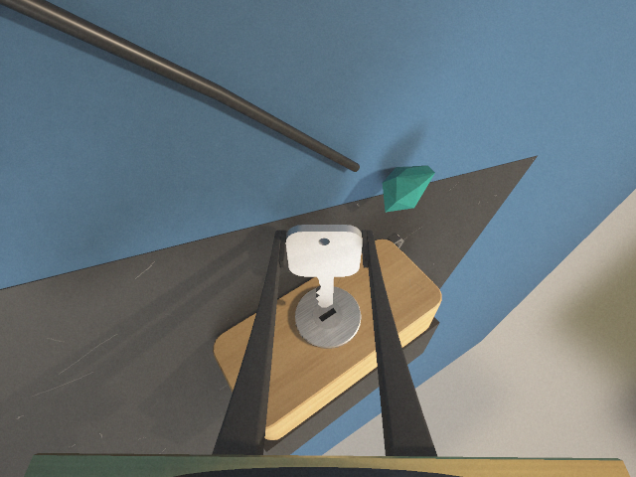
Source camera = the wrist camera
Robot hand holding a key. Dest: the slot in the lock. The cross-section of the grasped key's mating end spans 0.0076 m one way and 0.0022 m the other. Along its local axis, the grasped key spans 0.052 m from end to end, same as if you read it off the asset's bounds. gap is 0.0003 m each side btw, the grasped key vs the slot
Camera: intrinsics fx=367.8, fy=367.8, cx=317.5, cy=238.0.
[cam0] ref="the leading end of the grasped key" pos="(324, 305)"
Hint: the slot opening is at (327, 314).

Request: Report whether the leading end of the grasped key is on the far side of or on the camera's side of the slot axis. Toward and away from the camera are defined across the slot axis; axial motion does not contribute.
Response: Far side
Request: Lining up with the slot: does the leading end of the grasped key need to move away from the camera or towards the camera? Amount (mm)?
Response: Towards, 1.9 mm
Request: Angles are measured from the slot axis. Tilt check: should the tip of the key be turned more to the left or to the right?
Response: right
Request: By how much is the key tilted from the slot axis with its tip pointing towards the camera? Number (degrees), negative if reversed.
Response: 4
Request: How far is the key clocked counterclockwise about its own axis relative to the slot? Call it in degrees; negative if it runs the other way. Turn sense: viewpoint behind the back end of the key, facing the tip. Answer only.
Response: -35
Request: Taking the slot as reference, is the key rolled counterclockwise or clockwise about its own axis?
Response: Clockwise
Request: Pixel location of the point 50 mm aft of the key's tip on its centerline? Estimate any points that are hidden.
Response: (324, 231)
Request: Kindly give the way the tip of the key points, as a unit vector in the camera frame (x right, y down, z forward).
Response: [0.01, 0.64, 0.76]
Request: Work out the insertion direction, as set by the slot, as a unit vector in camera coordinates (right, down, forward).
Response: [0.04, 0.59, 0.81]
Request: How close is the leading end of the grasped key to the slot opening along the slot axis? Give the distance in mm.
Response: 6.1 mm
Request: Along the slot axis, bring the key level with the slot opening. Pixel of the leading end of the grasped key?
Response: (324, 311)
